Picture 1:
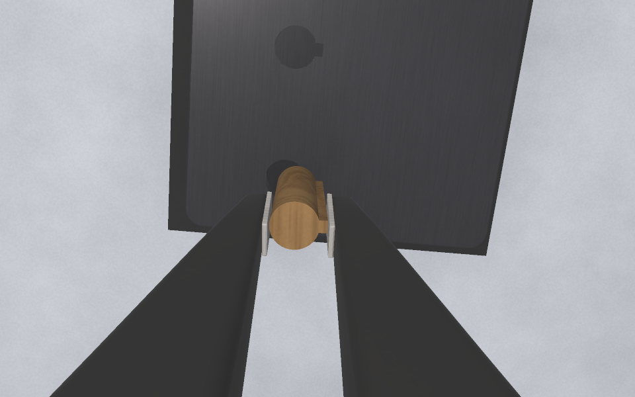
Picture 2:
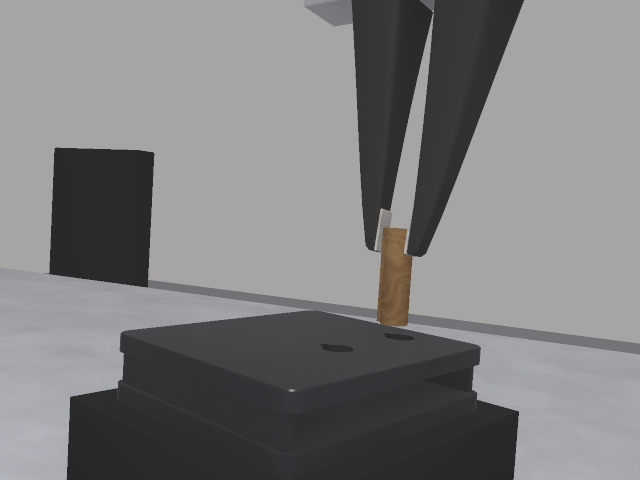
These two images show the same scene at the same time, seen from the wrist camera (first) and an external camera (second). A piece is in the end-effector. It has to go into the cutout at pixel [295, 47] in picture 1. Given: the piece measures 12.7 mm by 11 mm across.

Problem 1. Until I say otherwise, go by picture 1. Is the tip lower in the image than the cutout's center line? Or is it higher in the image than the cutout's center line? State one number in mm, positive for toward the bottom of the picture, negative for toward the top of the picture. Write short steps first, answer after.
Tip at (296, 185), cutout at (295, 47)
Gap along the axis ≈ 4.7 mm
Pushed straight in, it lands at (296, 181)
Its miss has a component of 133.6 px toward the bottom of the picture
Scale that way ≈ 3.55 px/mm
Offset = 133.6 / 3.55 = 37.6 mm
So: 37.6

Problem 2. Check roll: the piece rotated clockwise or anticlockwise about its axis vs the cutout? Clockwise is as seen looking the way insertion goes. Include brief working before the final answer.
Across its tip, its midline runs from (274, 184) to (319, 185)
Matched to the cutout, that would run from (274, 183) to (319, 187)
So it's rolled about 3° anticlockwise
So: anticlockwise
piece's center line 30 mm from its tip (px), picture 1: (295, 215)
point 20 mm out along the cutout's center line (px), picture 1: (294, 46)
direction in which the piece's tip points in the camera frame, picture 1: [-0.02, -0.26, 0.97]
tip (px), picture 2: (393, 323)
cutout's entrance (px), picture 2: (337, 348)
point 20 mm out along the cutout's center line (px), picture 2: (341, 292)
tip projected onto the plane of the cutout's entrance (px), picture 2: (392, 335)

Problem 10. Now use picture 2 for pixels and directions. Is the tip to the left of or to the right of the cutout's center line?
right

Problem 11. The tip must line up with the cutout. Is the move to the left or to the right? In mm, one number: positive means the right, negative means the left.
-20.2
